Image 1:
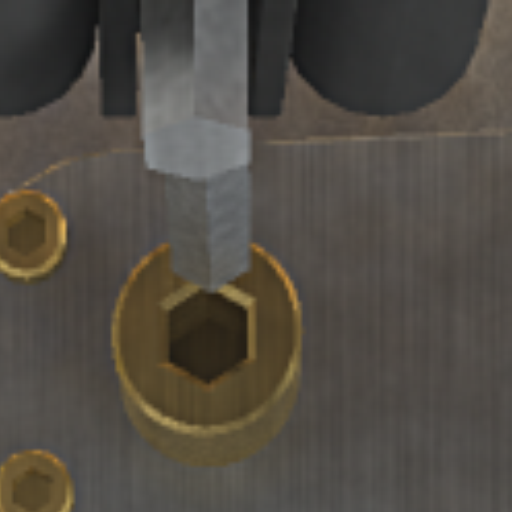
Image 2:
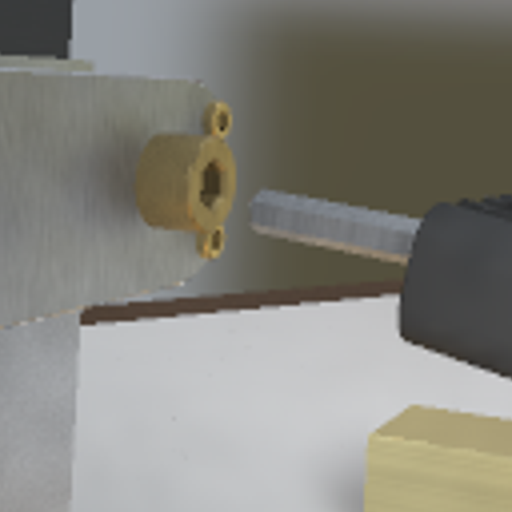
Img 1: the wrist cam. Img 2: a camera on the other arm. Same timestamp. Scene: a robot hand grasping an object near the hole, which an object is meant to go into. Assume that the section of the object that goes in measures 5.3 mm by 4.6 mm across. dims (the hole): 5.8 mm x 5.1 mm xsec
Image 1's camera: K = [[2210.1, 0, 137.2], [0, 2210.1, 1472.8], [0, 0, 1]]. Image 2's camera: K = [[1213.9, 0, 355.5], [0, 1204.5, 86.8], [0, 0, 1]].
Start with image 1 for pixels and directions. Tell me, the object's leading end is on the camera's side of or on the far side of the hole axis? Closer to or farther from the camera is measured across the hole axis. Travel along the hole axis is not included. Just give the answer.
Far side
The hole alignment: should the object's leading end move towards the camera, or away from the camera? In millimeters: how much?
Towards, 2.4 mm
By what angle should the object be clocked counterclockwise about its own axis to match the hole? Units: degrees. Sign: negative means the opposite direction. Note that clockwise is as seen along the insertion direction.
0
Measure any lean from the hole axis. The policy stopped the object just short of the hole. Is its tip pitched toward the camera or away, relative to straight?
Its tip is pitched toward the camera.
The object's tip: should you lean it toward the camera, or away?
away
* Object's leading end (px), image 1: (210, 249)
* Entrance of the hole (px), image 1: (206, 331)
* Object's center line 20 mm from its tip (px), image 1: (201, 56)
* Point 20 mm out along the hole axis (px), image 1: (197, 200)
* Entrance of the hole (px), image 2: (213, 184)
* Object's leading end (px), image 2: (257, 210)
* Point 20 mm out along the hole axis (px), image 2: (366, 198)
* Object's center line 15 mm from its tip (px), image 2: (372, 233)
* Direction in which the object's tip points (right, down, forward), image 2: [-0.91, -0.14, 0.39]
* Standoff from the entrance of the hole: 6.3 mm
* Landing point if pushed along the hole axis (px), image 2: (210, 205)
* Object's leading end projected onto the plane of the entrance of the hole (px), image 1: (213, 289)
